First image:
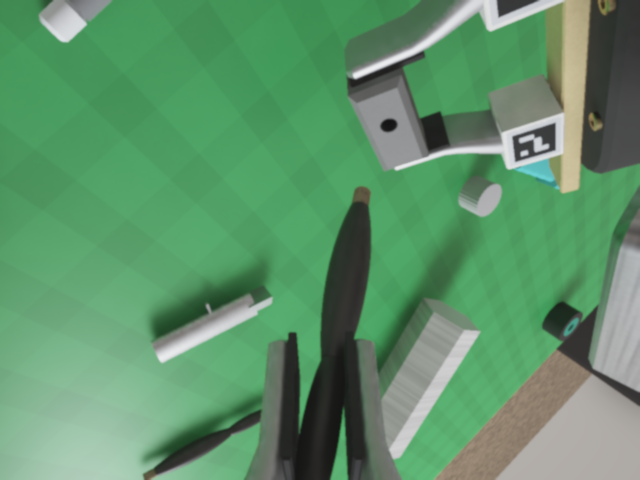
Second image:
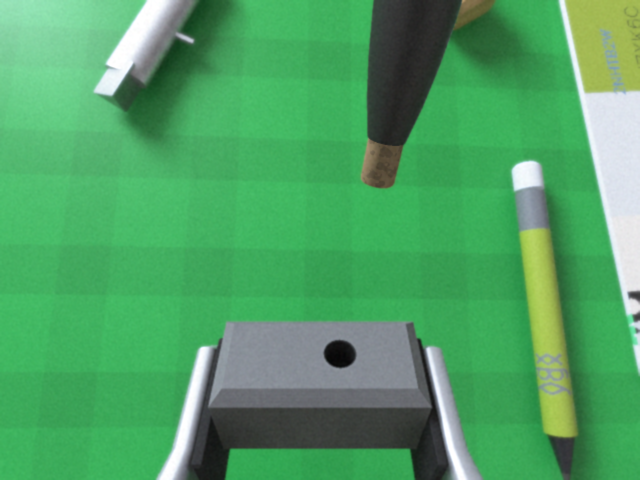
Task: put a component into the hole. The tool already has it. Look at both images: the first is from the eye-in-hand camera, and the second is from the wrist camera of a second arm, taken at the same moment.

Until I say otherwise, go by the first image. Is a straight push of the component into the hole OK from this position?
Not yet. Swing the component's rear end 10° right and 5° farther from the camera, pivoting on its tip. Shift the component 8.7 mm right and 2.0 mm farther from the camera. Then guide it straight in.
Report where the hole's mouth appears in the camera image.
[388, 125]
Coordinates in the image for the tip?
[362, 192]
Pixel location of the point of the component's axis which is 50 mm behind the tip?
[326, 395]
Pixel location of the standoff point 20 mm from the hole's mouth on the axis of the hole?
[396, 176]
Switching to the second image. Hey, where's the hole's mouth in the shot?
[340, 353]
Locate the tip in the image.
[377, 181]
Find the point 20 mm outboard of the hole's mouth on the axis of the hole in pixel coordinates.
[345, 257]
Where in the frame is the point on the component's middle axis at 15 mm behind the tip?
[405, 50]
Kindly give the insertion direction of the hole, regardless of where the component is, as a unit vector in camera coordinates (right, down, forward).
[0.00, 0.75, 0.66]
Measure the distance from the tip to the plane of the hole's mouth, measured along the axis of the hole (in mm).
25.6 mm
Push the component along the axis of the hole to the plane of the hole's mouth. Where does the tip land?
[362, 311]
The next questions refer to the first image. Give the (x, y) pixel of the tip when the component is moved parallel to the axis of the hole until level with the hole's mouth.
[357, 124]
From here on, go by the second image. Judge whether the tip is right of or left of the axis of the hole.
Right
